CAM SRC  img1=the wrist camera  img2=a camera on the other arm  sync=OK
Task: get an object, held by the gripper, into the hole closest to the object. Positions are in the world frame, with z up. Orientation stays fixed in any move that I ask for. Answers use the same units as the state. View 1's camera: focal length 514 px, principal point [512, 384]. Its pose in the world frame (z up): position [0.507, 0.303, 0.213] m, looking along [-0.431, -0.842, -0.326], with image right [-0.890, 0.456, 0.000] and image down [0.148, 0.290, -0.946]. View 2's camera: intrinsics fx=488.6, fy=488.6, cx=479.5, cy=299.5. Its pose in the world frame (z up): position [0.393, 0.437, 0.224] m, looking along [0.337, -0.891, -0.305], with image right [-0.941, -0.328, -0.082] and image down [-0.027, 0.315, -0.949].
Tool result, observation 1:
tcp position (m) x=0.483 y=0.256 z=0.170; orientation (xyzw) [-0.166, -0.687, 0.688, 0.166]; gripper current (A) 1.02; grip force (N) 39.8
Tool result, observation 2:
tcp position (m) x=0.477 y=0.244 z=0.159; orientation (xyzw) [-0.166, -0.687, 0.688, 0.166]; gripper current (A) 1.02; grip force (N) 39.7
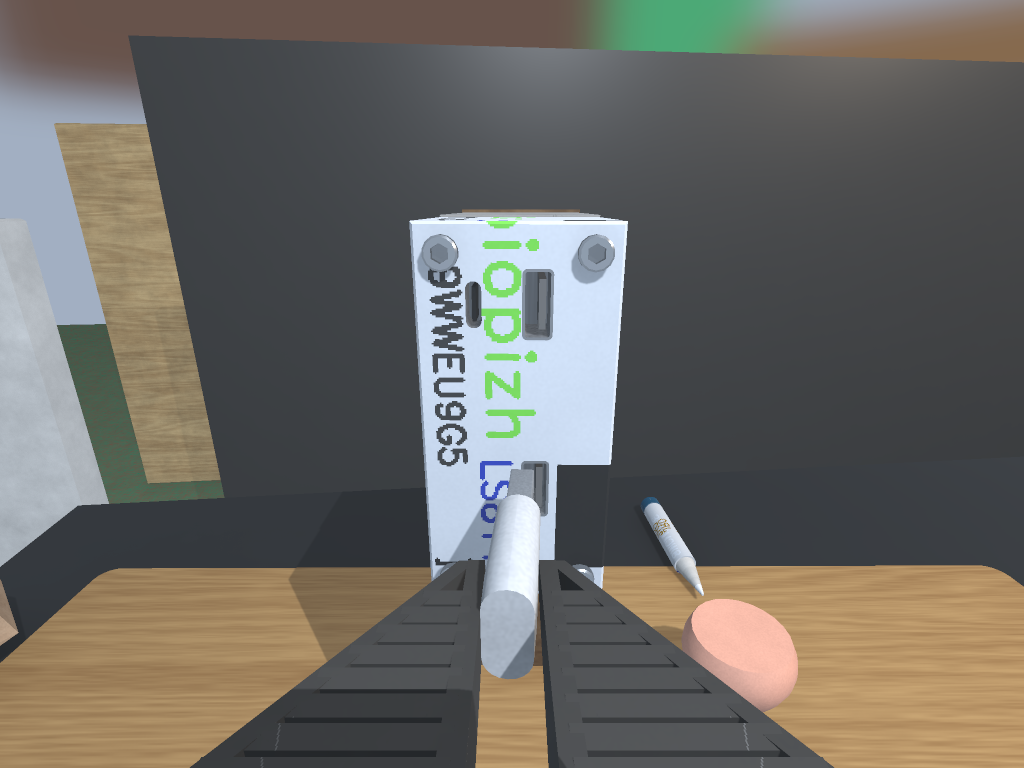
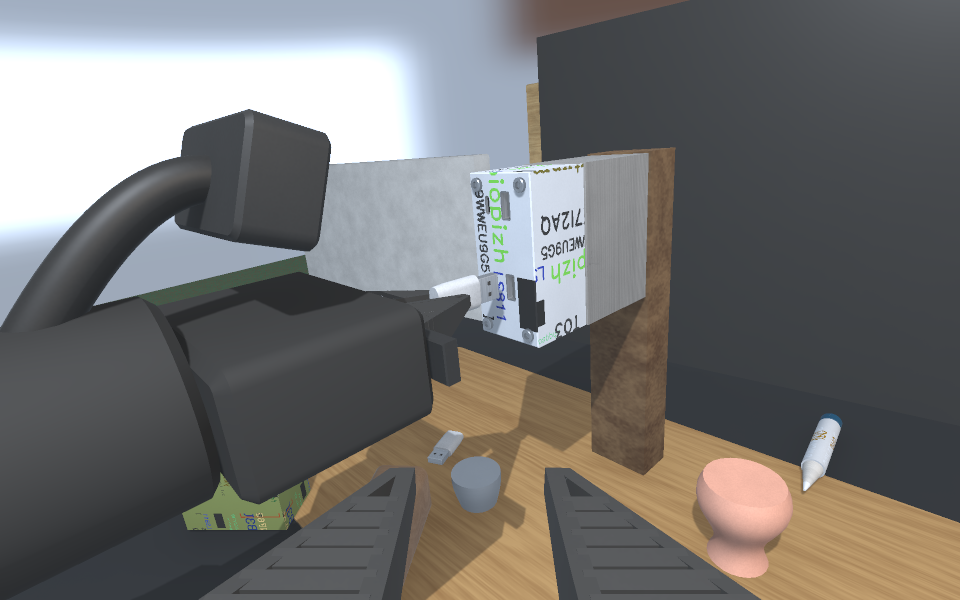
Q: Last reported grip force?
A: 39.7 N
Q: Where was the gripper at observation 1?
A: x=0.483 y=0.256 z=0.170
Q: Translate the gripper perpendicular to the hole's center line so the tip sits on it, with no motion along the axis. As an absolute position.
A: x=0.475 y=0.245 z=0.156
